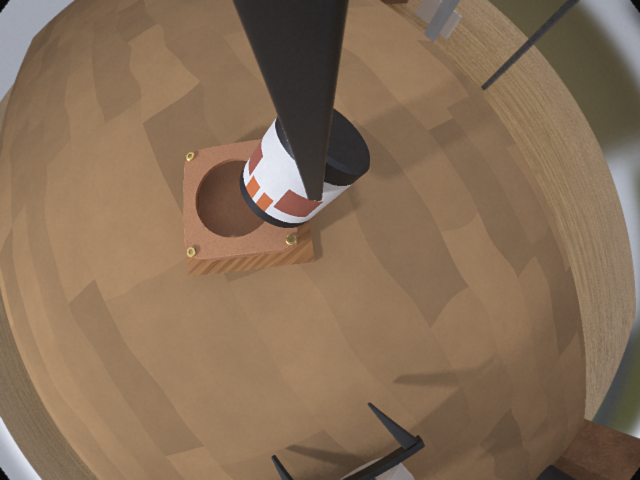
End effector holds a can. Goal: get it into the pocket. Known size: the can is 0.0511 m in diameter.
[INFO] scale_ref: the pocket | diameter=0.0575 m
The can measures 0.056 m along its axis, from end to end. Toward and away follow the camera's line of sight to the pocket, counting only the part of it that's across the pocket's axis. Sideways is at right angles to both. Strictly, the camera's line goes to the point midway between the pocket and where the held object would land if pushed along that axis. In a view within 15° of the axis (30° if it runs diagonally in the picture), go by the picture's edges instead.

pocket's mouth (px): [233, 195]
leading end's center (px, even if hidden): [277, 192]
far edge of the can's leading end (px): [260, 163]
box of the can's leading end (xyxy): [241, 163, 308, 226]
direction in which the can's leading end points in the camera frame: [-0.59, 0.41, 0.69]
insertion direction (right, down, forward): [-0.11, 0.12, 0.99]
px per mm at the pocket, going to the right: 1.4
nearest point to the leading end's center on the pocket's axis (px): [228, 189]
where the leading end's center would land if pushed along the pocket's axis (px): [278, 199]
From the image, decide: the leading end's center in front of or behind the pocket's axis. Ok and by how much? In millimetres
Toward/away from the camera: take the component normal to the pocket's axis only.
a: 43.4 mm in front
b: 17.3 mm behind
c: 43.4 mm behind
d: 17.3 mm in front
d
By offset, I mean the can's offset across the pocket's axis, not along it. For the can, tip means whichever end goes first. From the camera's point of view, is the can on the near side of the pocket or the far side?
The near side.
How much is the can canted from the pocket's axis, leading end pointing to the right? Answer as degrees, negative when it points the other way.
-37.1
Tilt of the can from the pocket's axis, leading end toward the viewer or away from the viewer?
toward
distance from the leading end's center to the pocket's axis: 31.3 mm
